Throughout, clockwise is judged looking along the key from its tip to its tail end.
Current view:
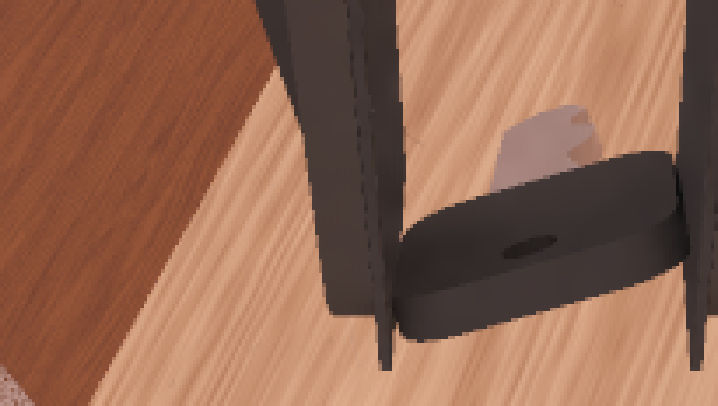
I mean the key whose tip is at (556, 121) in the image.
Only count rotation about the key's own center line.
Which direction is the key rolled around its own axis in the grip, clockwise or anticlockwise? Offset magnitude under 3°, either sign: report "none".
Clockwise
